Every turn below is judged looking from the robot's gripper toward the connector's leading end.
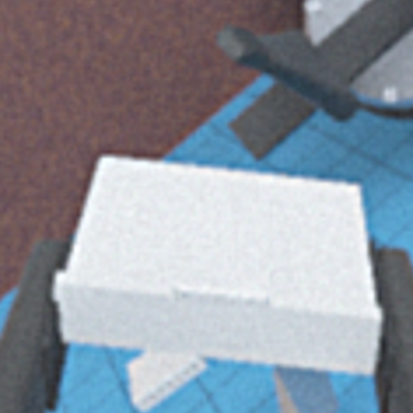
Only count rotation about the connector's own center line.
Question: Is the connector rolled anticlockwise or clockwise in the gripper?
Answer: Clockwise
